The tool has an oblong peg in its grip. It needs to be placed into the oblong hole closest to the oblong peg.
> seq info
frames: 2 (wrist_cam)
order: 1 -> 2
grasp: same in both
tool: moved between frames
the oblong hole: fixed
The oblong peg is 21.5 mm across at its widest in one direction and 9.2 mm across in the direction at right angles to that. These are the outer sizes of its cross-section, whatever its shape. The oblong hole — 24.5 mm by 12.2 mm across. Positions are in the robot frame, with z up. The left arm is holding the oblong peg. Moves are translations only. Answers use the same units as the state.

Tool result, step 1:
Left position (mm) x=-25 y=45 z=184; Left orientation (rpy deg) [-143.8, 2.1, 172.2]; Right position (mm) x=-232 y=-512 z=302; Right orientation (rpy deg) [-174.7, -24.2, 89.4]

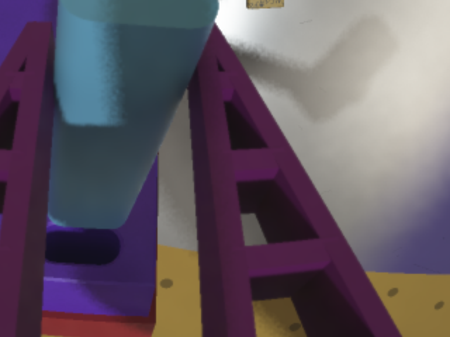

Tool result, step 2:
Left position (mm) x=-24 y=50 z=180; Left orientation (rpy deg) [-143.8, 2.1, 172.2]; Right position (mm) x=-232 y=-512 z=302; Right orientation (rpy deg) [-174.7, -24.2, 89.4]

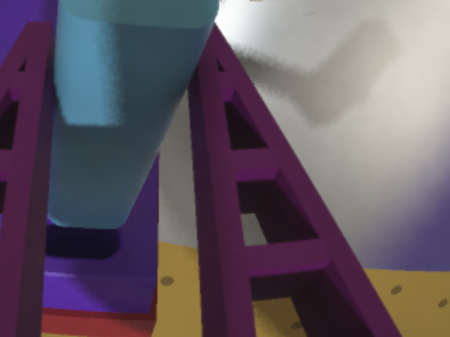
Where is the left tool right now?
x=-24 y=50 z=180
